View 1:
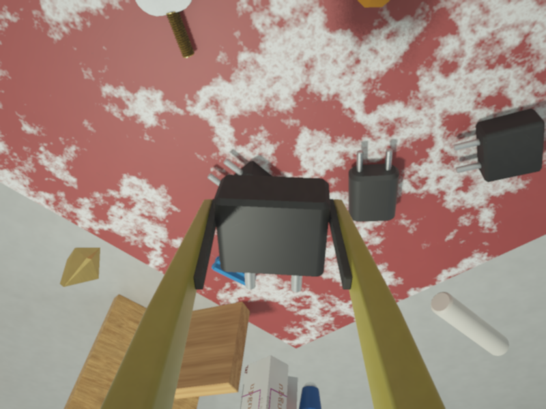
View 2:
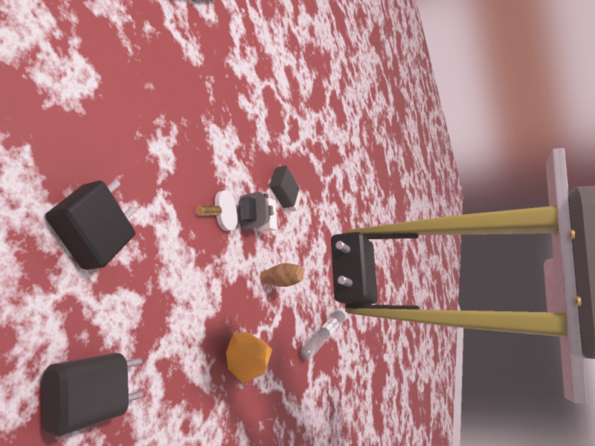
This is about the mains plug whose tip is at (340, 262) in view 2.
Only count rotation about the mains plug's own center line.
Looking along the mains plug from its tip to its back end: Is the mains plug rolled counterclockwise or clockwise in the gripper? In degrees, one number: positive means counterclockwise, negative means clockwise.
4.7
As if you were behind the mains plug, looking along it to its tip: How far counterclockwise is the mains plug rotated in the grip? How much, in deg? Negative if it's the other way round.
-4.7
